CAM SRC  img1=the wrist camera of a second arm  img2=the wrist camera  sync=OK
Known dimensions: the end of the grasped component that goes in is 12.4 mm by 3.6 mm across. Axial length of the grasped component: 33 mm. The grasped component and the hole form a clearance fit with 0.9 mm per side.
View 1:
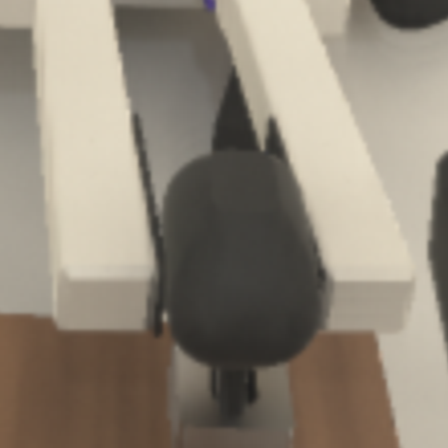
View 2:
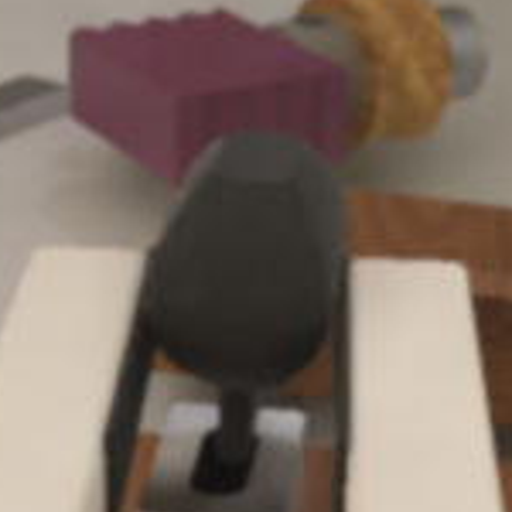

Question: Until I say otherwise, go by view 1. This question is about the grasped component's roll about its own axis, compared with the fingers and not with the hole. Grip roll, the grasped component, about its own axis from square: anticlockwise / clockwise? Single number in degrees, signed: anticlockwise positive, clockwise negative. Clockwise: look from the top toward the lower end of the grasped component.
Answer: -4

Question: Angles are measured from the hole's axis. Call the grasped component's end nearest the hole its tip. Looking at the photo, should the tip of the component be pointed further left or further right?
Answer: It should be pointed further left.

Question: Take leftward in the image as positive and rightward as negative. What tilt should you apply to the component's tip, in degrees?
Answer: 3°

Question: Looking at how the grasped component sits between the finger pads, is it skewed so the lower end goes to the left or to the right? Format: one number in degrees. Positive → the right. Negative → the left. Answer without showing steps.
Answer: 3

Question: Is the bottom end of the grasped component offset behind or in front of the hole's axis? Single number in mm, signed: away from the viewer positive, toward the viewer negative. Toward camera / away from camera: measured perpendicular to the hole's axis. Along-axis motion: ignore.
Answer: -5

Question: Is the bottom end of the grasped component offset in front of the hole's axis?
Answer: Yes

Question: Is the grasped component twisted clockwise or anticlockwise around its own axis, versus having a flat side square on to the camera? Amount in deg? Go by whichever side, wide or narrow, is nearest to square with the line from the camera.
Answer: Anticlockwise, 6 degrees
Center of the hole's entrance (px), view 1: (232,371)
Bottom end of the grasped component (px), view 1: (229,389)
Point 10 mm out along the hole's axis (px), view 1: (240,312)
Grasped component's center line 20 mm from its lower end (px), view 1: (237,267)
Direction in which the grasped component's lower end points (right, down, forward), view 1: [-0.05, 0.83, 0.55]
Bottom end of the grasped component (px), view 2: (237,435)
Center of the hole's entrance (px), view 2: (224,459)
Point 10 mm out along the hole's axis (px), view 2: (225,378)
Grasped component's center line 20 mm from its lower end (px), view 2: (250,271)
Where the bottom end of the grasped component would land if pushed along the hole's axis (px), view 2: (237,439)
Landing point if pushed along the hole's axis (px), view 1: (228,392)

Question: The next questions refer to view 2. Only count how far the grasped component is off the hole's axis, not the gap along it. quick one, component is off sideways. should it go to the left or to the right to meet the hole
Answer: to the left

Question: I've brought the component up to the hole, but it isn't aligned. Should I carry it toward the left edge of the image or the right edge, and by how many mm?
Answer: The left edge, 1 mm

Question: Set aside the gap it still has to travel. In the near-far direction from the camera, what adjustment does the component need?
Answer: Move it nearer the camera.
